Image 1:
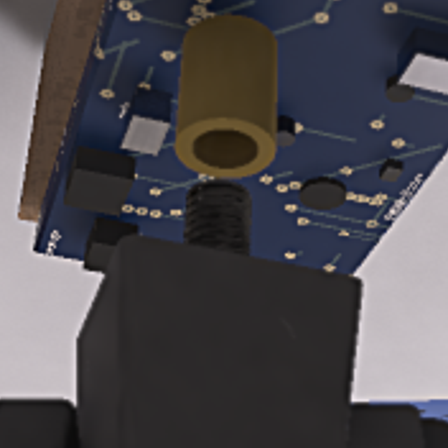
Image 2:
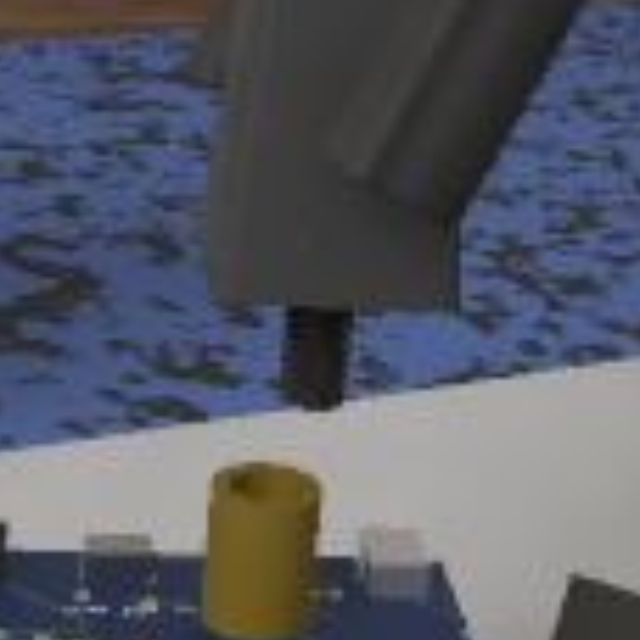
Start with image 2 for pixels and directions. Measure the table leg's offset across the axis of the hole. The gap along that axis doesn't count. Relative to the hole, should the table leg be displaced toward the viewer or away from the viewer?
Toward the viewer

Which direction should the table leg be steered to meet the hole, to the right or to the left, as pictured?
It should be steered to the left.
